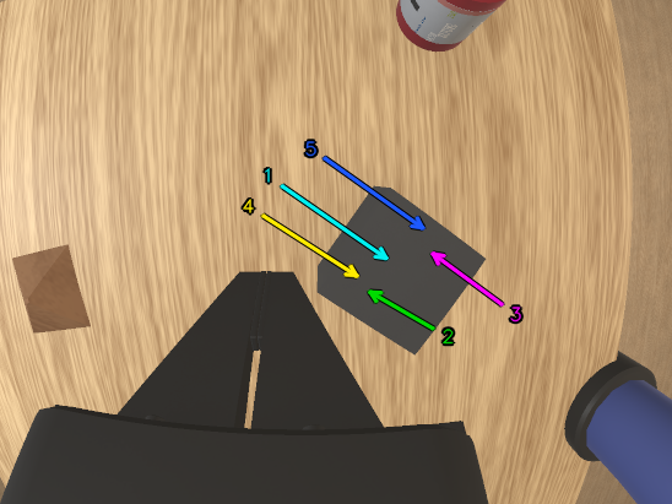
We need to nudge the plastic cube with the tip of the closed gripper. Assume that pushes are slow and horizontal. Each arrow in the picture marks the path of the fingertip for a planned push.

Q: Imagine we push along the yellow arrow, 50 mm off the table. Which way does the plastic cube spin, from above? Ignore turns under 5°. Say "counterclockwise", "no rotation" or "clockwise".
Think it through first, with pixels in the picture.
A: The push goes from [263, 215] to [356, 275].
In the picture, it goes mostly right.
The center of mass is at [393, 263]. Projected to the push's height, it's at [401, 272].
The push's line passes below the center of mass.
Pushing right, below the center of mass, turns it counterclockwise.
Answer: counterclockwise
